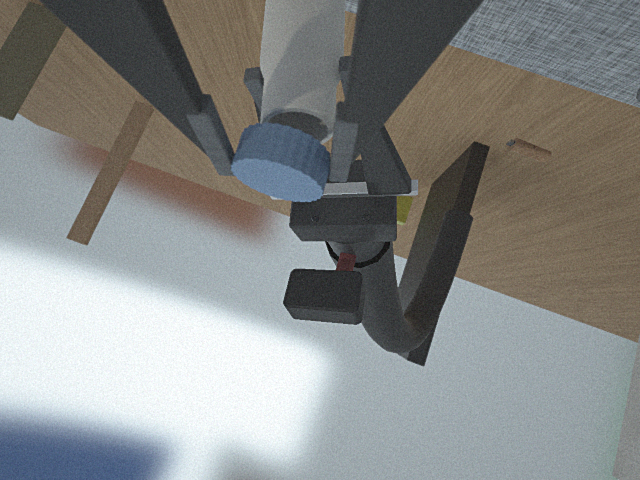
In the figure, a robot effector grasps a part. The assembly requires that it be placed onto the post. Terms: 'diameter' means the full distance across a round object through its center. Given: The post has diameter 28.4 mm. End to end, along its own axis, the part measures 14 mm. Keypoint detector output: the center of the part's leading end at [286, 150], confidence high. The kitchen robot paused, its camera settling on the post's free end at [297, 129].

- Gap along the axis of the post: 0.81 cm
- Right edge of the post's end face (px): [332, 133]
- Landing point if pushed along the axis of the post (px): [288, 131]
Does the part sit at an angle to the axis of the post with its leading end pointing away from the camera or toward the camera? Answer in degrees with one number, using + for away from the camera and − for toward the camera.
-1
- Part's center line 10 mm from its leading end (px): [279, 174]
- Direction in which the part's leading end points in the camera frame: [0.23, -0.94, 0.24]
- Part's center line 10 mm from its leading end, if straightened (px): [285, 174]
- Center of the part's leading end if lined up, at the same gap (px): [296, 149]
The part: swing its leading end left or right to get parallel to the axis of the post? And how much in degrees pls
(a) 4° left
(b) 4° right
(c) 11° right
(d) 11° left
d
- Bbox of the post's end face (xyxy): [261, 108, 333, 147]
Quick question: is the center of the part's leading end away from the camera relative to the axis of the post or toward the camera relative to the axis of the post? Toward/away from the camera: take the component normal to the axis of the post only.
Away
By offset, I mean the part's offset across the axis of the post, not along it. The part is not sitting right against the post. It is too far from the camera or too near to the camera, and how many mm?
Too far from the camera, by 1.5 mm.
